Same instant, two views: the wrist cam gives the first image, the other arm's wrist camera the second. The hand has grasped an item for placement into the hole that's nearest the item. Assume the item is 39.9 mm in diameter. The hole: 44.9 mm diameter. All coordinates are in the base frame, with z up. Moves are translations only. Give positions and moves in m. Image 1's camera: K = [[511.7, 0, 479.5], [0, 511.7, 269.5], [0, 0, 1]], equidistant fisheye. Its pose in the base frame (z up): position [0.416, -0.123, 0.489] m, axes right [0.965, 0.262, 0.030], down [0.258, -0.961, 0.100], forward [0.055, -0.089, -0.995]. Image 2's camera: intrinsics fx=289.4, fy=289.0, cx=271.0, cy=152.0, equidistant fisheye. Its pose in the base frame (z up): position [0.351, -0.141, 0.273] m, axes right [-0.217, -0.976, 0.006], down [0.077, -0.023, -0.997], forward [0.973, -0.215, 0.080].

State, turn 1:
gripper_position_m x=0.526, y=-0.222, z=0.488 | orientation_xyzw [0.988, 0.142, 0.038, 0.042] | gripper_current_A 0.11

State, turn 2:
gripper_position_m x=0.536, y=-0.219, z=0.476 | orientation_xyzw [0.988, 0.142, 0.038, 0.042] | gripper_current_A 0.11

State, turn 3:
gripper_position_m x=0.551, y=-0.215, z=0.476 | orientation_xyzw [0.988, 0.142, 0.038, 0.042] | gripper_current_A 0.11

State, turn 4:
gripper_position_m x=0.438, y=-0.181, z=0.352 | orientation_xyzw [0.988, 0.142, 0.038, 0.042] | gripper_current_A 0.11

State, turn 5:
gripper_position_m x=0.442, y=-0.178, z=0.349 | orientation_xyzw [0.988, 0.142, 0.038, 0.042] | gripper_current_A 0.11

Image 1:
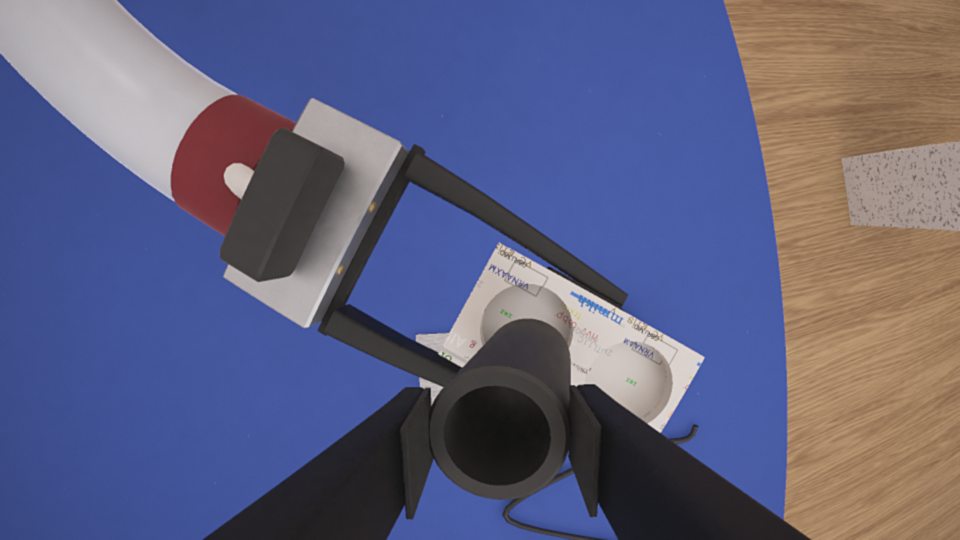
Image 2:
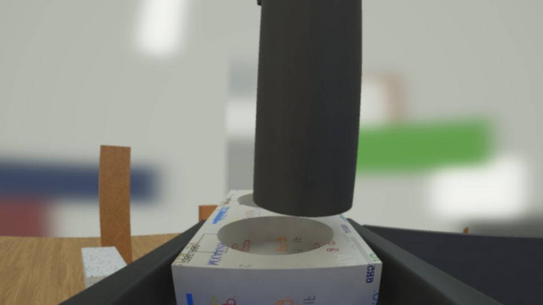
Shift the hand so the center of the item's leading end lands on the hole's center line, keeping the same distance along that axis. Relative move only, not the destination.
x=-0.004, y=0.012, z=-0.001
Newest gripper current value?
0.11 A
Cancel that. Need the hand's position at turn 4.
x=0.438, y=-0.181, z=0.352
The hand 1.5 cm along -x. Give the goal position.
x=0.427, y=-0.178, z=0.349
